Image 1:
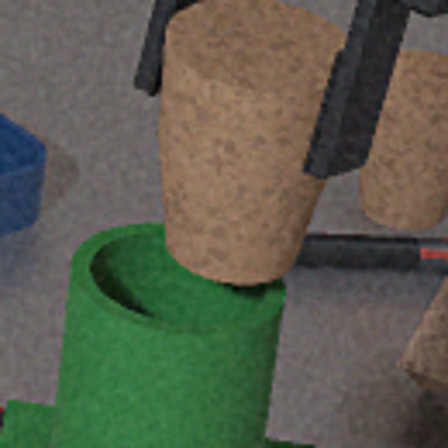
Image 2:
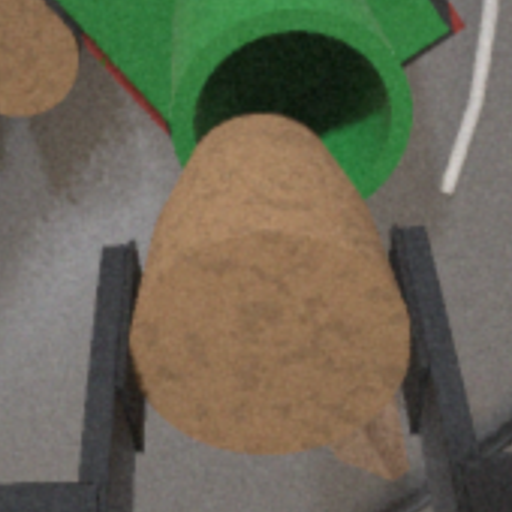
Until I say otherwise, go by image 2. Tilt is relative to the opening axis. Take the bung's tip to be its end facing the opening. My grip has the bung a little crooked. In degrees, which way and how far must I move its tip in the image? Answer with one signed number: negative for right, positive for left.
2.2°
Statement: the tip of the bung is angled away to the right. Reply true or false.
true
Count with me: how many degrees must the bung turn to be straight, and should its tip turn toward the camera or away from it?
3.3 degrees, toward the camera.
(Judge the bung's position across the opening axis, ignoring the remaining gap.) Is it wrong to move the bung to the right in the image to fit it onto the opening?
No
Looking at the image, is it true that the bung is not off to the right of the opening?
Yes
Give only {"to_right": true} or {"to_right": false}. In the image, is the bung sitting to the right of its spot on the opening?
{"to_right": false}
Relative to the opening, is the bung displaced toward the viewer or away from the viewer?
Away from the viewer
